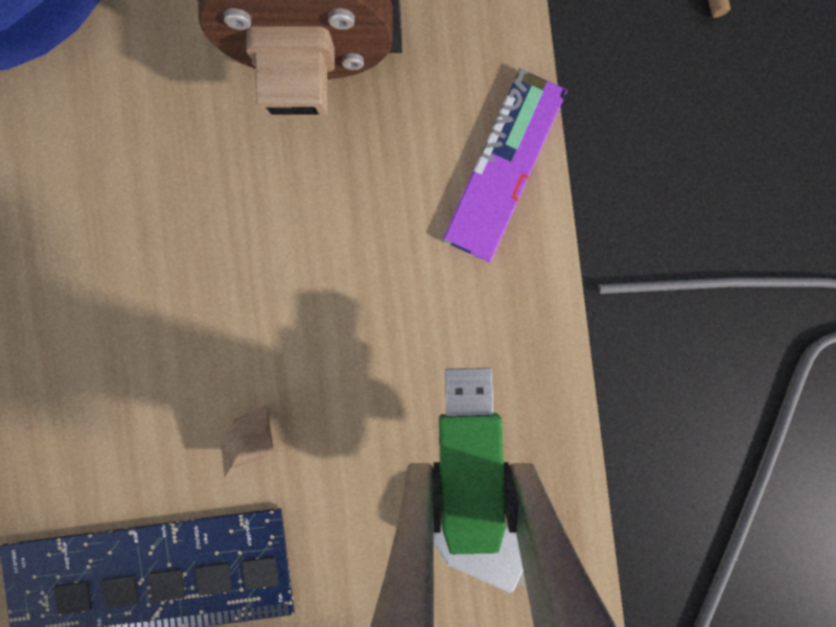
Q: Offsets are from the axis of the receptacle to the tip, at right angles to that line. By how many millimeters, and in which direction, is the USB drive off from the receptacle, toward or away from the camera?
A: 4.2 mm toward the camera

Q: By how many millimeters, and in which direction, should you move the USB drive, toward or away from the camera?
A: 4.2 mm away from the camera

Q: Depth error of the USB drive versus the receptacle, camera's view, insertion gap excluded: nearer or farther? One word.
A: nearer

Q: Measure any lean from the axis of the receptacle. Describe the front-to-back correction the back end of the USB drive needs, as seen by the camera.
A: Leaning away from the camera

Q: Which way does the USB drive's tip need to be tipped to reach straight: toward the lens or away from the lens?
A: Toward the lens, by 3°.

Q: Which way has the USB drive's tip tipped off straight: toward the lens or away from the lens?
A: Away from the lens, by 3°.

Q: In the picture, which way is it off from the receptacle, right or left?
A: right
